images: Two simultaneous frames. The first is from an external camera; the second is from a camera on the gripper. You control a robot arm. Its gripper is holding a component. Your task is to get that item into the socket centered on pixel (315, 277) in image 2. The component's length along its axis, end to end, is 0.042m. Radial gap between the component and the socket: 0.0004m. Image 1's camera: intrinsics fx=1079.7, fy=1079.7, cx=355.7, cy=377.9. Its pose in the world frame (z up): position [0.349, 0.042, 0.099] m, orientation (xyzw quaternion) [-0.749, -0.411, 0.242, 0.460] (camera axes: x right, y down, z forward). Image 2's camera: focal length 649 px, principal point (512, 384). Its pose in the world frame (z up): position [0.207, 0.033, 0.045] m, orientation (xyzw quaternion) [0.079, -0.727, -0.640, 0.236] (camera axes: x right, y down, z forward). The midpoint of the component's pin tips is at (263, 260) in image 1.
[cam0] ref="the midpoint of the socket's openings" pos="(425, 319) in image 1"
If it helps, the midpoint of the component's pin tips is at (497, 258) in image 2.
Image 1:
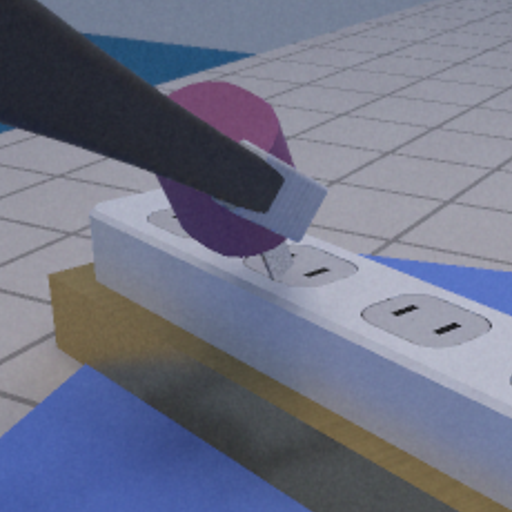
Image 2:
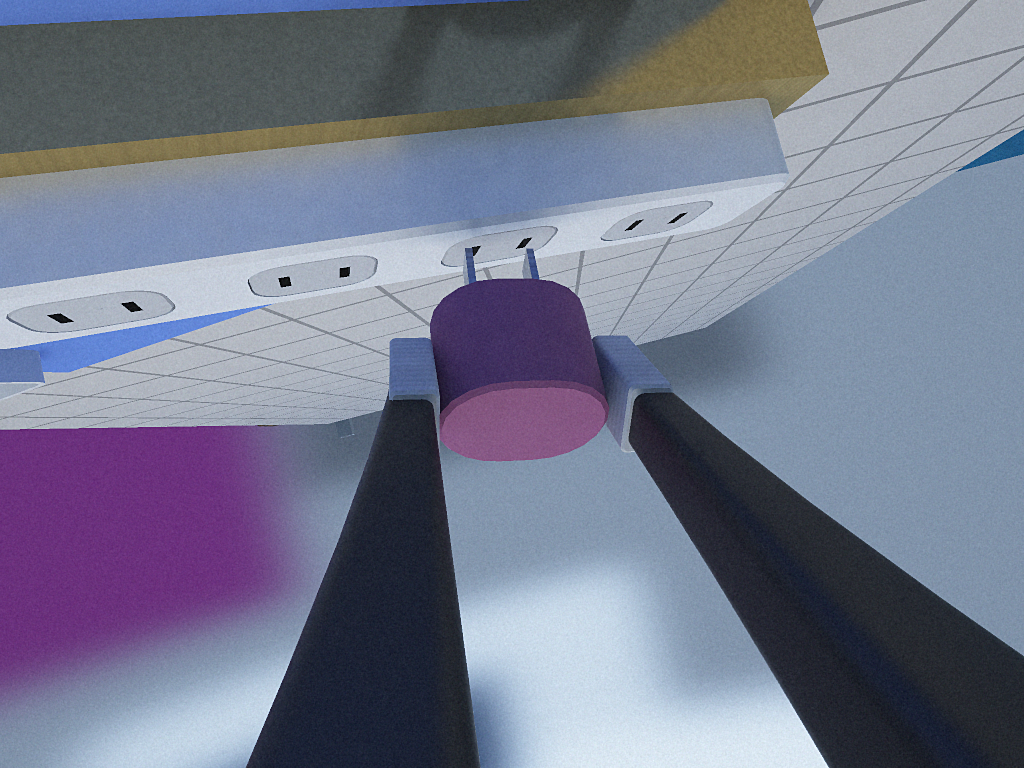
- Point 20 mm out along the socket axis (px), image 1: (430, 232)
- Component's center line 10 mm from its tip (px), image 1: (251, 232)
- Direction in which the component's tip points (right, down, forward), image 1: [0.19, 0.52, 0.83]
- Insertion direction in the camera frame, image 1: [-0.02, 0.89, 0.46]
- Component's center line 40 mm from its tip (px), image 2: (522, 416)
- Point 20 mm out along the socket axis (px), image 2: (335, 365)
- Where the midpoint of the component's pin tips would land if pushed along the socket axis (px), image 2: (489, 226)
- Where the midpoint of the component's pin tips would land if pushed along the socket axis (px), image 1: (264, 288)
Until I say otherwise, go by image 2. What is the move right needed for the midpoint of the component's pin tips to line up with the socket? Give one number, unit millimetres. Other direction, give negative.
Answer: -38.5
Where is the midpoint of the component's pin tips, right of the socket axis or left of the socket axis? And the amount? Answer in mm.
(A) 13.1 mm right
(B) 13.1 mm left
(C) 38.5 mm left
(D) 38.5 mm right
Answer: D
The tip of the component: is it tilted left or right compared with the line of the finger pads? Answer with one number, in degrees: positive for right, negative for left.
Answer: 0.0
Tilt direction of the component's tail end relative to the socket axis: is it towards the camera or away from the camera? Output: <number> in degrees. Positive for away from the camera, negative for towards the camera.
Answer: -31.5
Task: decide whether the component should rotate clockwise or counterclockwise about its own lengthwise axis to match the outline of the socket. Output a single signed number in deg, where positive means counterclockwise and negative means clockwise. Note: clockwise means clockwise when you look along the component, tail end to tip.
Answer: -2.4
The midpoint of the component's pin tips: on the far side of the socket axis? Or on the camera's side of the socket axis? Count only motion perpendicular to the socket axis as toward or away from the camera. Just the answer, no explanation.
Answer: Camera's side
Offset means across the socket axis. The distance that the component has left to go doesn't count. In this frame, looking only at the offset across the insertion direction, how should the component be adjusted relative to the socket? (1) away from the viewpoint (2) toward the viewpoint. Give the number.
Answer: 1
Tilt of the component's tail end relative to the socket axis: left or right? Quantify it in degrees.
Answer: Left, 7.9 deg
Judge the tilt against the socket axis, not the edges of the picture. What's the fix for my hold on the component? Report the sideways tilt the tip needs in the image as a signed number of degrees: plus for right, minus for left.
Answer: -7.9°
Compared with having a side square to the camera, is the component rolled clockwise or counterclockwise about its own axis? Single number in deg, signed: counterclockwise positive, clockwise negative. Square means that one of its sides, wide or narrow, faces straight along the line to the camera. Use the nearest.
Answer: -12.8
